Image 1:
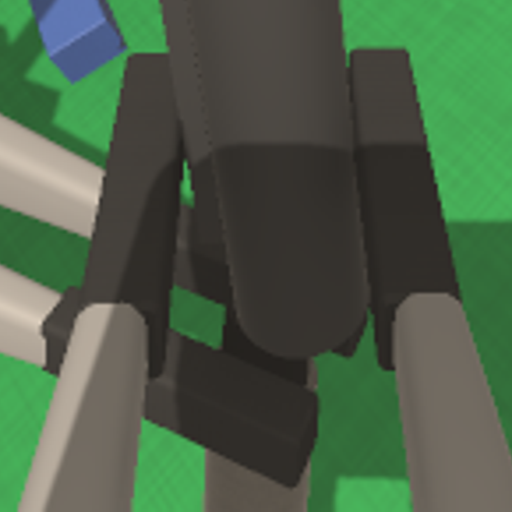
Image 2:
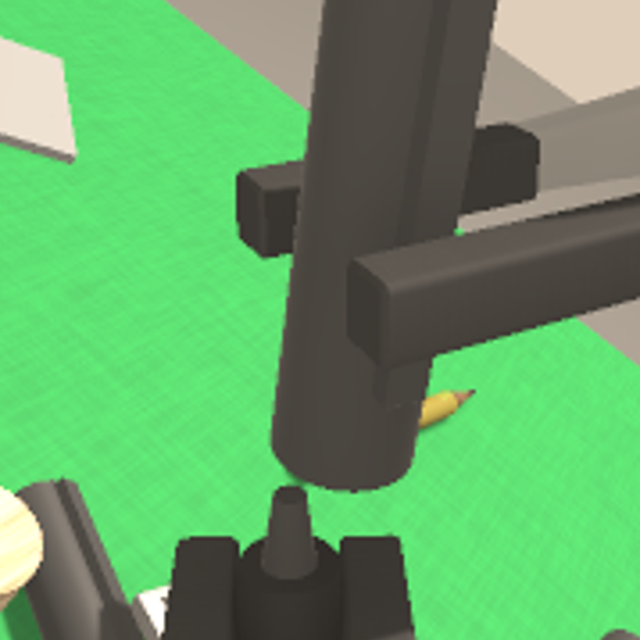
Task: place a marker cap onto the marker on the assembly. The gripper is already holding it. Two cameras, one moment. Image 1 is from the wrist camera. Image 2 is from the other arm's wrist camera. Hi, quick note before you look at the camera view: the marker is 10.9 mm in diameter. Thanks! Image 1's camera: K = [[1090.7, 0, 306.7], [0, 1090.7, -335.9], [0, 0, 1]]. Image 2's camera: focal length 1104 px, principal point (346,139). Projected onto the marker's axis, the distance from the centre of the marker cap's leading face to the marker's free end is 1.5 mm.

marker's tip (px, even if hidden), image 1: (270,251)
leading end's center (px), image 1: (302,296)
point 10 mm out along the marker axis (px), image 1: (274,182)
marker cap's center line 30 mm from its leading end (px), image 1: (274,77)
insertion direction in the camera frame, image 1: [-0.06, 0.95, 0.31]
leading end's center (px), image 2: (341,446)
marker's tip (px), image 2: (289,494)
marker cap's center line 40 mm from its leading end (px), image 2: (398,70)
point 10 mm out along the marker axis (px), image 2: (290,398)
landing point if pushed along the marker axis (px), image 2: (341,460)
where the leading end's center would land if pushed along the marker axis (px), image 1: (301,307)

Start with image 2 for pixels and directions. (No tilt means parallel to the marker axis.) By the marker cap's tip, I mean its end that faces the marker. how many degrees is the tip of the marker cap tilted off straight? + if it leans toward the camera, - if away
-7°

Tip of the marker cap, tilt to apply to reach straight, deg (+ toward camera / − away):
7°

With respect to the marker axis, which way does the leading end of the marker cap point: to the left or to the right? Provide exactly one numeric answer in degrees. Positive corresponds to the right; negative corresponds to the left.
-6

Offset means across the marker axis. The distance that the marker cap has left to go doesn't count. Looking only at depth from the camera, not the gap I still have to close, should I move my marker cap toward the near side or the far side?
Toward the near side.

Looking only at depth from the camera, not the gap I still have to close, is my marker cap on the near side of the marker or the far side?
It's on the far side.

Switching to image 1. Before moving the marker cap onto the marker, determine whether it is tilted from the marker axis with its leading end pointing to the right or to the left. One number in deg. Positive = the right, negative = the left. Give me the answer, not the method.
8

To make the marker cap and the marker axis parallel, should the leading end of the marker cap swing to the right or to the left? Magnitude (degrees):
left, 8°
